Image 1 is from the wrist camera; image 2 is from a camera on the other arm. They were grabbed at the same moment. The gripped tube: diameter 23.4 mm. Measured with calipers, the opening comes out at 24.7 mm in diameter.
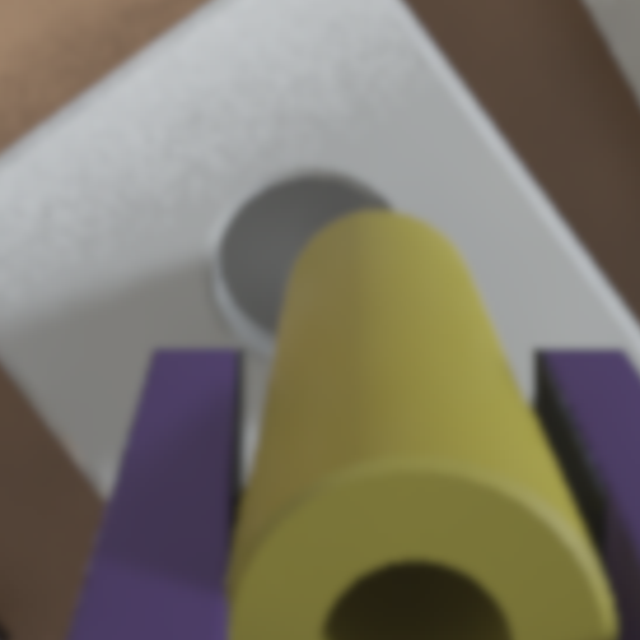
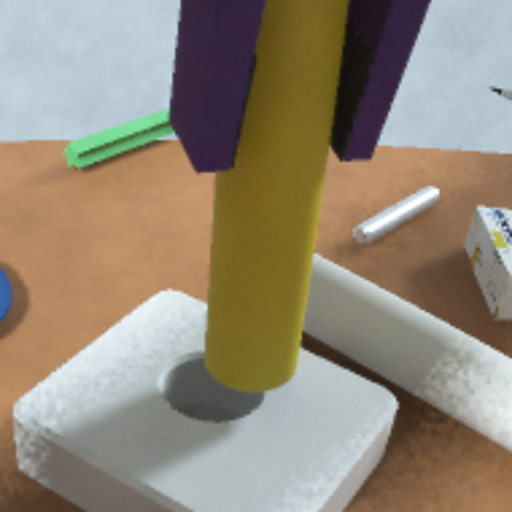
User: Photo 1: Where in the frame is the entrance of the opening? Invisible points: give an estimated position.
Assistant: (309, 272)

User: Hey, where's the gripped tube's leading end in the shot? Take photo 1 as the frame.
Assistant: (380, 302)

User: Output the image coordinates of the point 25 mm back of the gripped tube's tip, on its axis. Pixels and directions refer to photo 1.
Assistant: (385, 348)

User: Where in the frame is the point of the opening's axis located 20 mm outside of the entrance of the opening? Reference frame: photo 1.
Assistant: (314, 298)

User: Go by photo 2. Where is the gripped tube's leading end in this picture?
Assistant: (250, 359)

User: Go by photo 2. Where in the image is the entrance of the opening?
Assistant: (211, 385)

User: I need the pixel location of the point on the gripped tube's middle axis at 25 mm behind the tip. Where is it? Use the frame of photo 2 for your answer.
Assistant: (259, 279)

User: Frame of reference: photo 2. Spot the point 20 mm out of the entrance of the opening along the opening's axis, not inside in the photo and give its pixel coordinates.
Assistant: (219, 322)

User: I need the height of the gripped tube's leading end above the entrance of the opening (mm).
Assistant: 9

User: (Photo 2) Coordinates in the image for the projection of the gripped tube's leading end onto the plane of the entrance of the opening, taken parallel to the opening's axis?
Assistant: (246, 386)

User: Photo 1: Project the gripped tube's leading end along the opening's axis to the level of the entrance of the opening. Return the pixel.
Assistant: (375, 291)

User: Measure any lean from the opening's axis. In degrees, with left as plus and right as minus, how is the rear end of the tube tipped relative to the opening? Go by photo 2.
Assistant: +2°

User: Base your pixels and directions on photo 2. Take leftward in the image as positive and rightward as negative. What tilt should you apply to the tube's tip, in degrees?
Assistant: 2°

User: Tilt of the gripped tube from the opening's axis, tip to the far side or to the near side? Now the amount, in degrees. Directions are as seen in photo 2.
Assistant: 3° to the far side

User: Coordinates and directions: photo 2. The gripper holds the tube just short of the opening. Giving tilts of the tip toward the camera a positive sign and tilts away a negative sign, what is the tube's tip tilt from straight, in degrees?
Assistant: -3°

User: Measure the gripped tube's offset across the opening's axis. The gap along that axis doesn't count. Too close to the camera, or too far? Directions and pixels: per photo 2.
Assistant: Too far.

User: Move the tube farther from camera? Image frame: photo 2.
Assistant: No
